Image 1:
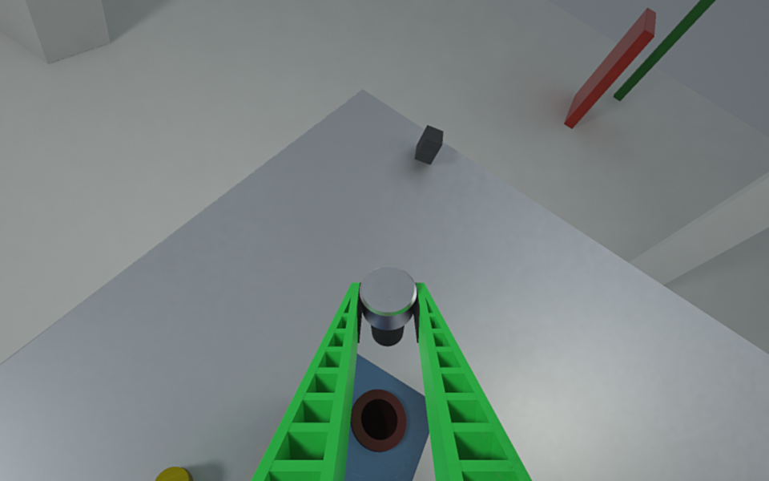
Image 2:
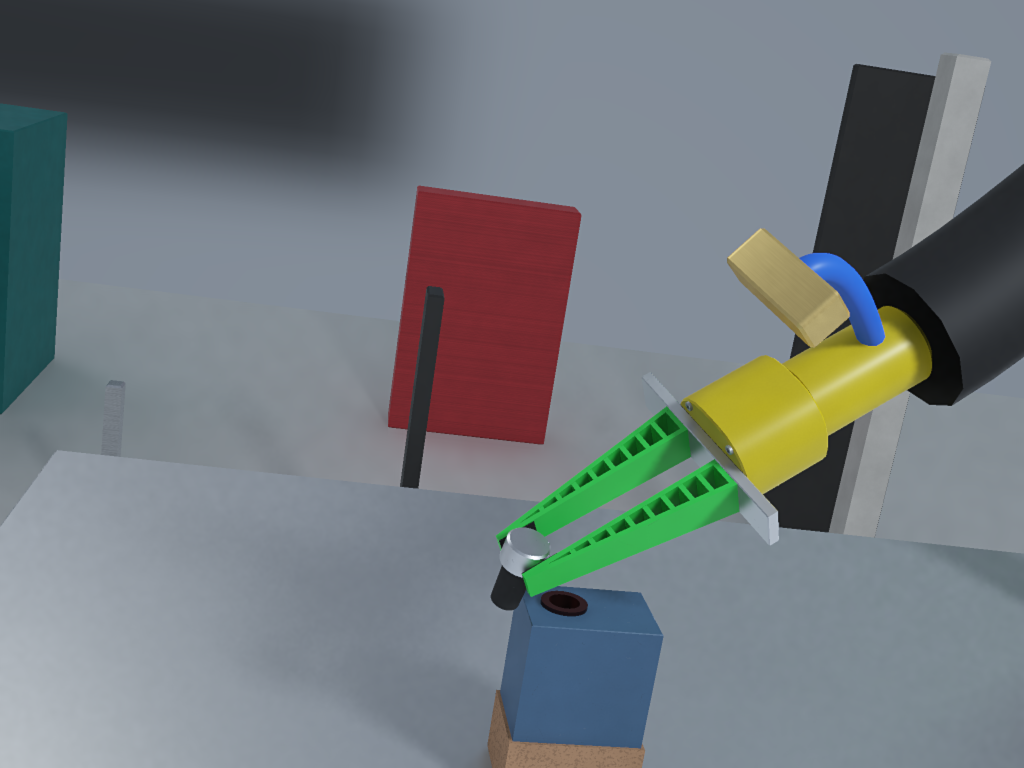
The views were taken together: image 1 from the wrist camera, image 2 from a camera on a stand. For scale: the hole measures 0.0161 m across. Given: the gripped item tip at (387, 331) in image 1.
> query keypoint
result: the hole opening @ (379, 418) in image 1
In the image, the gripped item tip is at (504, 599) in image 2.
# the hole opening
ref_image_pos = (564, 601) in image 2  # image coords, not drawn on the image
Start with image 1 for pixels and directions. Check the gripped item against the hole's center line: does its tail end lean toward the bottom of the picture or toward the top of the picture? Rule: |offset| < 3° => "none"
none

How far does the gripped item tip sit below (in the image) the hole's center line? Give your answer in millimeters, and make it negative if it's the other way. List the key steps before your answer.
Leading end at (387, 331), hole at (379, 418)
Gap along the axis ≈ 5.5 mm
Pushed straight in, it lands at (383, 335)
Its miss has a component of 83.2 px toward the top of the picture
Scale that way ≈ 2.27 px/mm
Offset = 83.2 / 2.27 = 36.7 mm
Answer: -36.7

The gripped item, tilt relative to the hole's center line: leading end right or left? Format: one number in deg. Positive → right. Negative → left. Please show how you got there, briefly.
Leading end at (387, 331)
30 mm back along its center line: (388, 299)
If it were straight, that would be at (412, 302)
The difference has a component of 23.1 px left
At about 2.36 px/mm, that's 23.1 / 2.36 = 9.8 mm
Its tail end leans asin(9.8 / 30) = 19° that way, so its leading end points right
Answer: +19
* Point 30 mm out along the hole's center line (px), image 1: (406, 400)
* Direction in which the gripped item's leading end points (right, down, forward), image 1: [0.00, 0.60, 0.80]
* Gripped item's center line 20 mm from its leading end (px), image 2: (517, 570)
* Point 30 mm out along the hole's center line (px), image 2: (574, 547)
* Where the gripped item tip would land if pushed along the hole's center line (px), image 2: (503, 609)

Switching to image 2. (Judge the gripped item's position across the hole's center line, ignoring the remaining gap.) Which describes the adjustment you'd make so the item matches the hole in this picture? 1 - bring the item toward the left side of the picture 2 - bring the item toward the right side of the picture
2

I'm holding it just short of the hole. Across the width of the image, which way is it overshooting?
To the left.

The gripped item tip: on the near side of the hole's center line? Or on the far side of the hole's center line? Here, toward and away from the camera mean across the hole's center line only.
Near side

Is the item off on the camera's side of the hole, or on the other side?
the camera's side
